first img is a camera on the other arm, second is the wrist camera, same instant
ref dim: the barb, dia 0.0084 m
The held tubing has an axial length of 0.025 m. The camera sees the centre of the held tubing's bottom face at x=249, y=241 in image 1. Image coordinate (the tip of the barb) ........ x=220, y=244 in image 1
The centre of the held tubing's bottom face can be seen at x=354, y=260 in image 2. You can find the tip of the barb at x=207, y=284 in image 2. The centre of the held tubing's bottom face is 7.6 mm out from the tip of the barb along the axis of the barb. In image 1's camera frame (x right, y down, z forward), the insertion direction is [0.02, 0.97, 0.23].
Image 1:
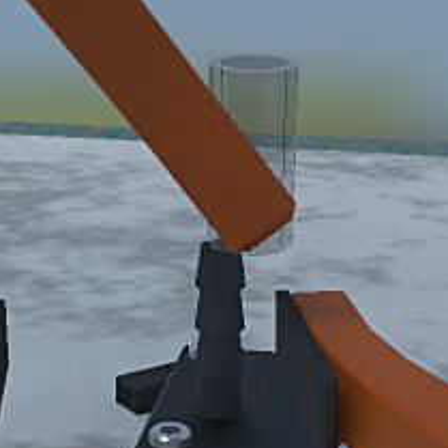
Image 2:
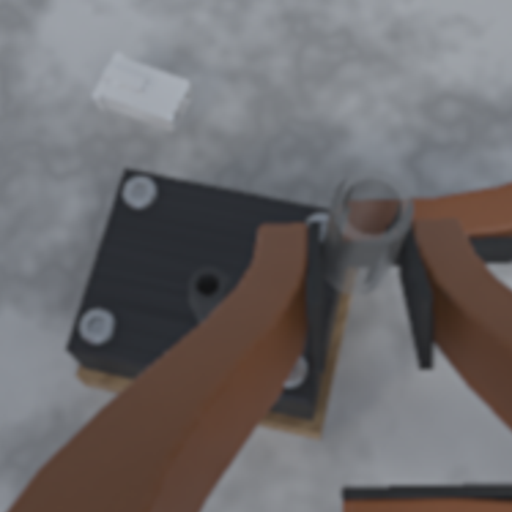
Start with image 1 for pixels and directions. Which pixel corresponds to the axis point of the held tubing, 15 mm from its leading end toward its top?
x=252, y=137

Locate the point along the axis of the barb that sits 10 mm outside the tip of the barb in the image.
x=221, y=184

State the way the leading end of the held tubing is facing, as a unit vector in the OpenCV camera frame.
[0.02, 0.95, 0.32]

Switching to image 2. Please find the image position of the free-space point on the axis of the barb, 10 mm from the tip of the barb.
x=200, y=266

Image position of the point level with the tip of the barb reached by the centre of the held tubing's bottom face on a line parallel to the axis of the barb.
x=354, y=274

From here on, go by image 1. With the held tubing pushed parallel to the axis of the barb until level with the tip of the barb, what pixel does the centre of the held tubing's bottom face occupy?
x=248, y=293

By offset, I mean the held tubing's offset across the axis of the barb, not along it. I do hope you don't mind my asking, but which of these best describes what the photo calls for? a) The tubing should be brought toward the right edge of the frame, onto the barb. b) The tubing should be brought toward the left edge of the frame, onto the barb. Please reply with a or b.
b

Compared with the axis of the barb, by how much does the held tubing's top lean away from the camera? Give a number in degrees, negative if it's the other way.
-5

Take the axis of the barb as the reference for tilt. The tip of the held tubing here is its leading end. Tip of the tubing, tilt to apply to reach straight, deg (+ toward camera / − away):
5°

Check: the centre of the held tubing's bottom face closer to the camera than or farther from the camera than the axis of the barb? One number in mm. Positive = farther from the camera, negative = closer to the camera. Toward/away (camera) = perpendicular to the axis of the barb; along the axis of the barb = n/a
-25.0
